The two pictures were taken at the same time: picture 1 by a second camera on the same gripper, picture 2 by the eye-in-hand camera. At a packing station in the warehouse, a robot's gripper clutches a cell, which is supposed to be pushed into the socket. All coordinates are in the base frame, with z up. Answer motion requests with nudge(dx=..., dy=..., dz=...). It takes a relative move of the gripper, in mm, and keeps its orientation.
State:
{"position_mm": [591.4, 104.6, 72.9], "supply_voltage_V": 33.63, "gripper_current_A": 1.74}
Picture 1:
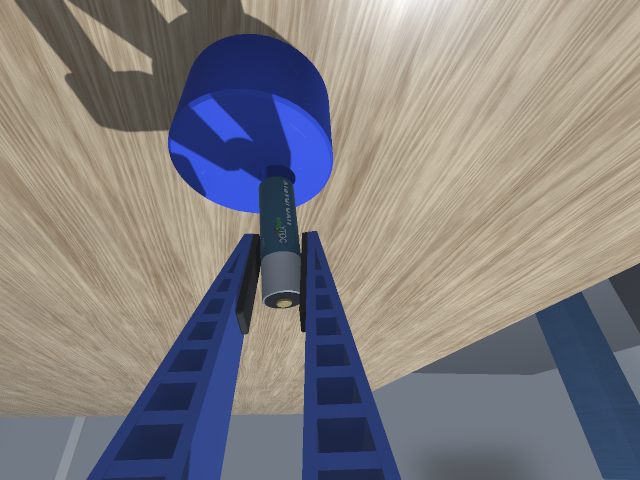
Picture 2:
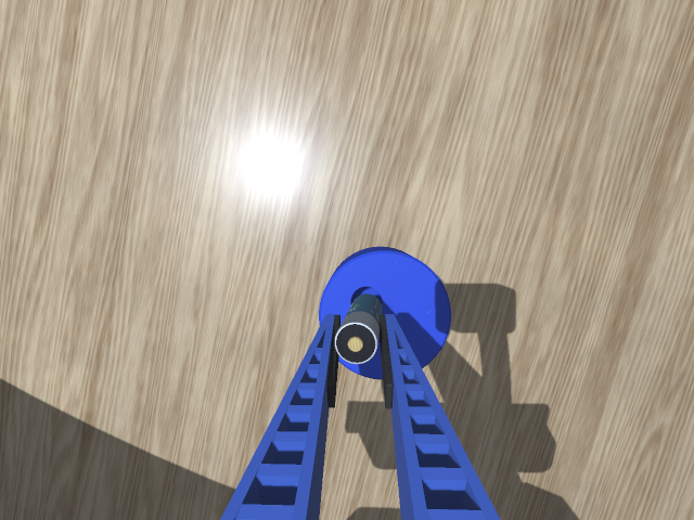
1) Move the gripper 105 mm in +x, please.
nudge(dx=105.0, dy=0.0, dz=0.0)
